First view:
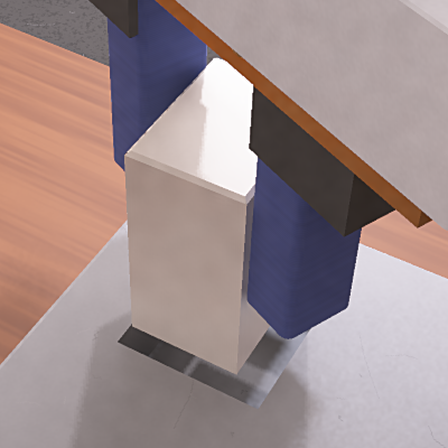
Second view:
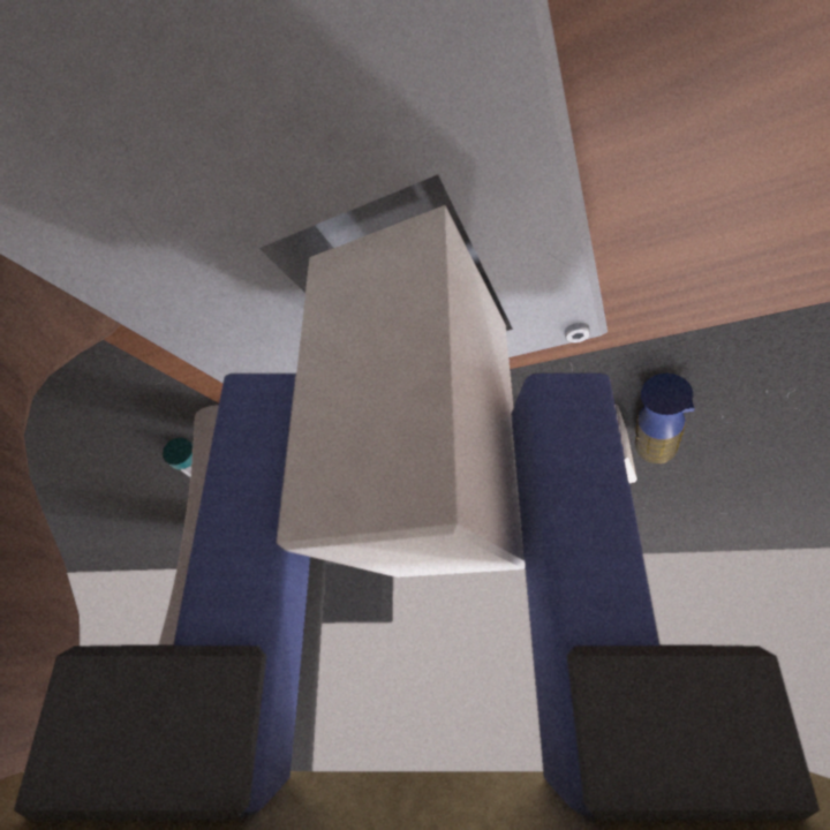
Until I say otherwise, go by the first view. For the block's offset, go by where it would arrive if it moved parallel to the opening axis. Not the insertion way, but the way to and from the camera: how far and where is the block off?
2 mm too far from the camera
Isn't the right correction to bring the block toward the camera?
Yes
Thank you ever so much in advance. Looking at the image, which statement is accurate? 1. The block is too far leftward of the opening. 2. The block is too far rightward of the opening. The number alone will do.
1
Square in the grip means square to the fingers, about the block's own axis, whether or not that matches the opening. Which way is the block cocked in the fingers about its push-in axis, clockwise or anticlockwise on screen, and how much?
anticlockwise, 25°
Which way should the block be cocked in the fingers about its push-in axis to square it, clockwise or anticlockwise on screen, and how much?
clockwise, 25°
